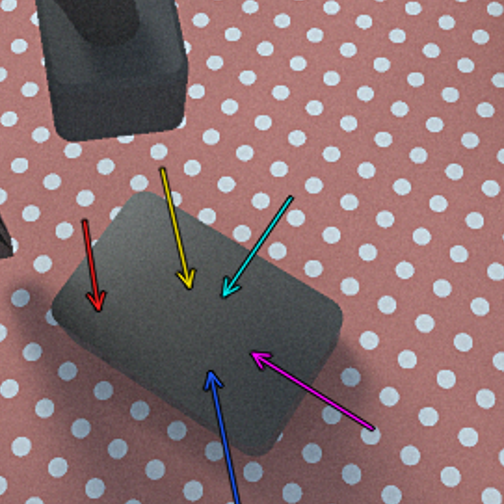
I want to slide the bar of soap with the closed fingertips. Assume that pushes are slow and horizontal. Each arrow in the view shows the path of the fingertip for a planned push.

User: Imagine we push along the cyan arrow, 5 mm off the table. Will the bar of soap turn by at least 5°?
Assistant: No.
